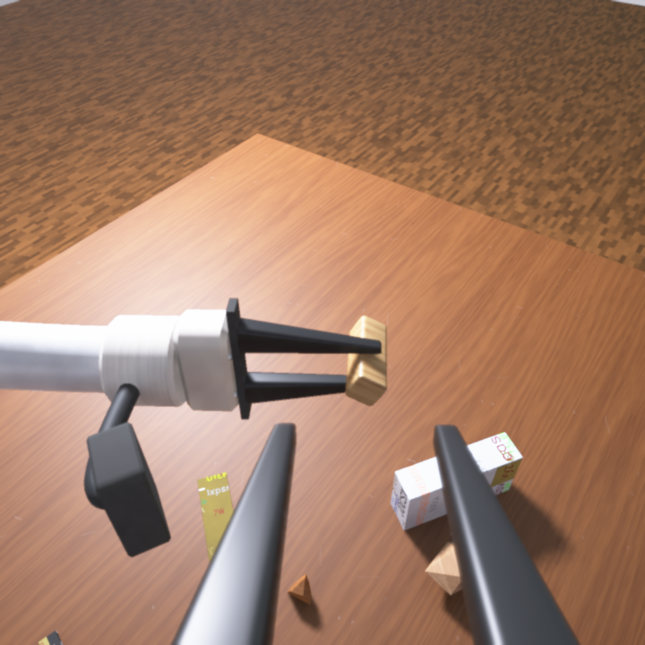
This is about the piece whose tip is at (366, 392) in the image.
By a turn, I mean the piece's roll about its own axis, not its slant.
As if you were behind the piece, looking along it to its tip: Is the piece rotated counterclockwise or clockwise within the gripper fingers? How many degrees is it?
counterclockwise, 29°
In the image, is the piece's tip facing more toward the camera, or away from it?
toward
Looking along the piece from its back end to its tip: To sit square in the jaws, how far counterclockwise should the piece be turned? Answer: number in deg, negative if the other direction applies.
-29
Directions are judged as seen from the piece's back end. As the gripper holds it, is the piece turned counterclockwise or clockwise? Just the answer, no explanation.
counterclockwise
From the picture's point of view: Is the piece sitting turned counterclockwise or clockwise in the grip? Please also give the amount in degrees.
clockwise, 29°
